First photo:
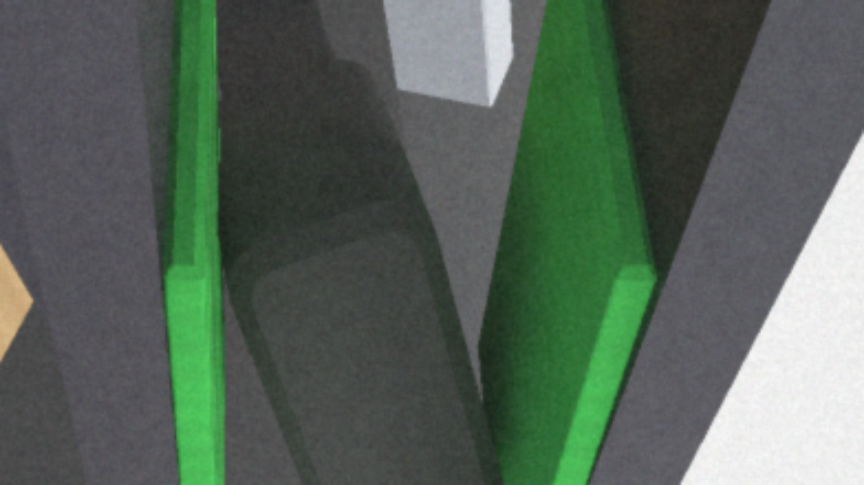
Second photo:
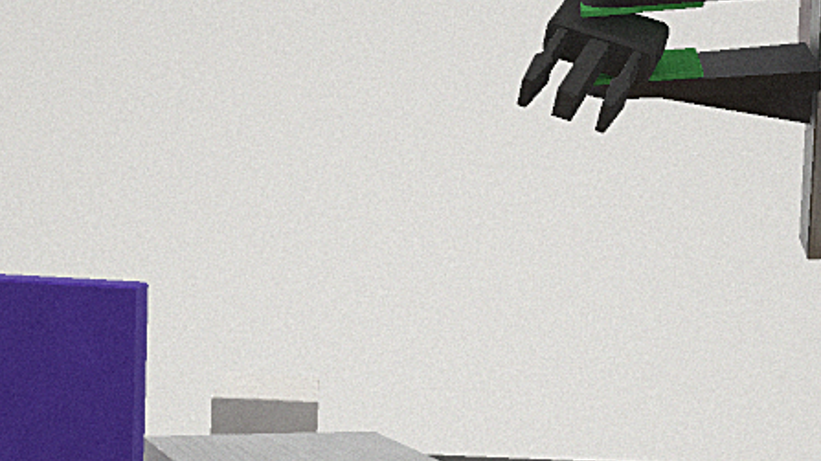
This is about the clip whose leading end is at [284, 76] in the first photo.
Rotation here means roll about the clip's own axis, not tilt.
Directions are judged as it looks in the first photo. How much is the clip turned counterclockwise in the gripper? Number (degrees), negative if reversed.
18
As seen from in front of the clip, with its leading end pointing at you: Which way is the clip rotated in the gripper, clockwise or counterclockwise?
clockwise
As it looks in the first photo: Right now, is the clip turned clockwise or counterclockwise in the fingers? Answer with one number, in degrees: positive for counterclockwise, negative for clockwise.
18
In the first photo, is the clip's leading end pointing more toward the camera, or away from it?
away
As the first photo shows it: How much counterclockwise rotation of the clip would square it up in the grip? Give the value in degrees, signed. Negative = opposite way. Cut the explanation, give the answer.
-18
